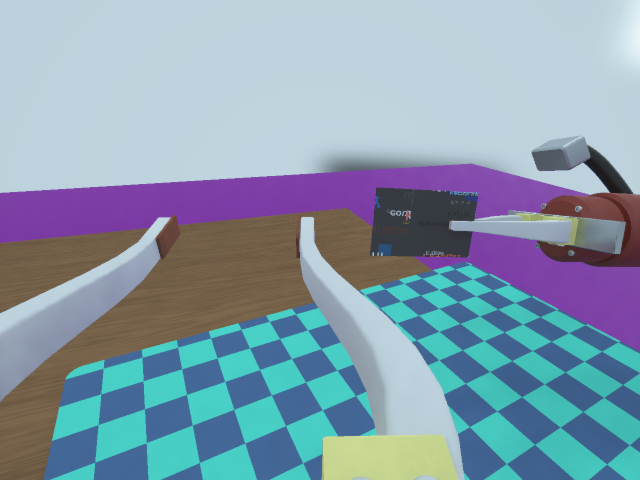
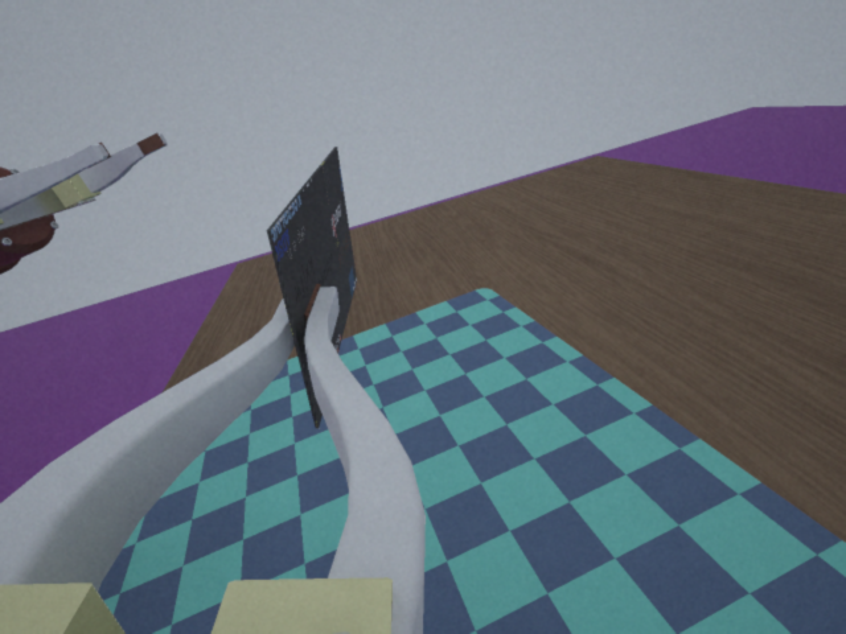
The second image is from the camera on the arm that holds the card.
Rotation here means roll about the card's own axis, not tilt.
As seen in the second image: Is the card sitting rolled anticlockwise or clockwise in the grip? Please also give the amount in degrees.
4° anticlockwise
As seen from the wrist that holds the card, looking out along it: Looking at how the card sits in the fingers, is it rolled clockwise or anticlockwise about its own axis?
anticlockwise
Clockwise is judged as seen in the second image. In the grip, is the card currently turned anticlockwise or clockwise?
anticlockwise
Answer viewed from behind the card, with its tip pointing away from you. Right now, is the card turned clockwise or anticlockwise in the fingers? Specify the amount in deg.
4° anticlockwise
